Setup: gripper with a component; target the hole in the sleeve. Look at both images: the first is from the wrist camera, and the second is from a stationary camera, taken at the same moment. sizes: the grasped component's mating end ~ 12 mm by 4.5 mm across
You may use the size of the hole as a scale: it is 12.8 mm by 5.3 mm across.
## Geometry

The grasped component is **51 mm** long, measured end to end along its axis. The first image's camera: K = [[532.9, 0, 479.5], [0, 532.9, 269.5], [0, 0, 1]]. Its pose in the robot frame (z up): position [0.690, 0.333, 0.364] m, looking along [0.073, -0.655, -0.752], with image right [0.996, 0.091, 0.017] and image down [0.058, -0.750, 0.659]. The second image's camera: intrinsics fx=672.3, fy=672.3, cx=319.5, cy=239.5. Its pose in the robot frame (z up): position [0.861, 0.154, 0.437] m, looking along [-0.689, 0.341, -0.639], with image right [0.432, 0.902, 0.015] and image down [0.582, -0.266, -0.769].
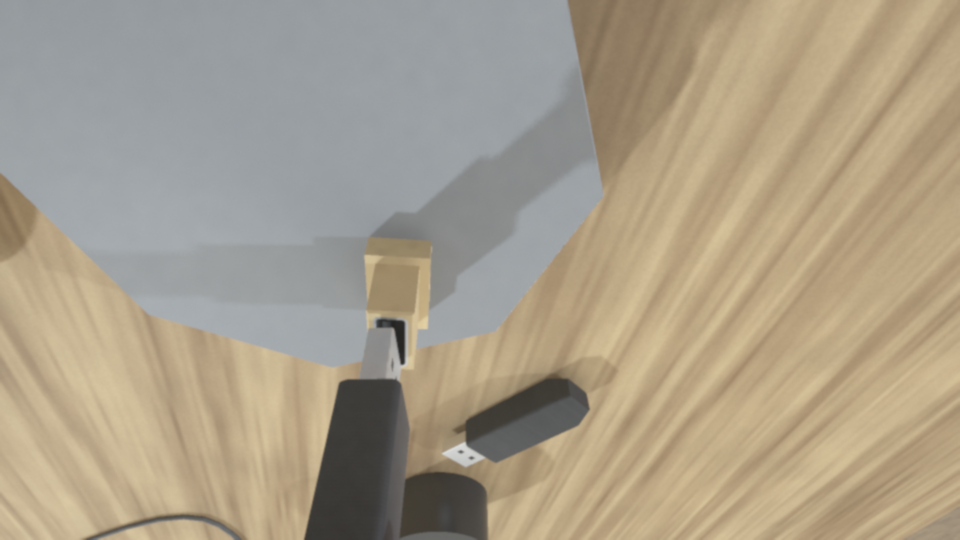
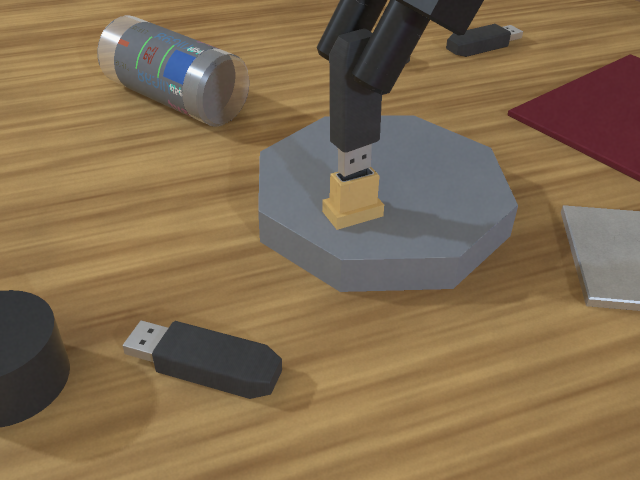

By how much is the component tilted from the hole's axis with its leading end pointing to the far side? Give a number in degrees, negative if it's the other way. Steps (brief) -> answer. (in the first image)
Leading end at [385, 348]
30 mm back along its center line: [359, 514]
If it were straight, that would be at [360, 511]
The difference has a component of 3.2 px to the far side
At about 3.17 px/mm, that's 3.2 / 3.17 = 1.0 mm
Its tail end leans asin(1.0 / 30) = 2° that way, so its leading end points to the near side
Answer: -2
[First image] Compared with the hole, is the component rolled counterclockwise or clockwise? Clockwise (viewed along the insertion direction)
counterclockwise
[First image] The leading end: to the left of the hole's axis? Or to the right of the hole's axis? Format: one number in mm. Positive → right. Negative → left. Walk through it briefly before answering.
Leading end at [385, 348], hole at [391, 342]
Gap along the axis ≈ 1.5 mm
Pushed straight in, it lands at [386, 342]
Its miss has a component of 4.7 px left
Scale that way ≈ 5.45 px/mm
Offset = 4.7 / 5.45 = 0.9 mm
Answer: -0.9
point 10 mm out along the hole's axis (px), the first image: [384, 387]
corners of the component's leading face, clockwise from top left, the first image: [368, 327], [393, 326], [401, 368], [377, 368]
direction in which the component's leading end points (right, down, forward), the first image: [-0.01, -0.68, 0.73]
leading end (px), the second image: [354, 169]
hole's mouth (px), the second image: [354, 173]
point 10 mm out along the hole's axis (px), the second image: [356, 150]
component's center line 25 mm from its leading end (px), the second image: [355, 108]
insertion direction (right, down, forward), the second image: [-0.02, 0.77, 0.64]
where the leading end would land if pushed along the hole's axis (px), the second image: [354, 172]
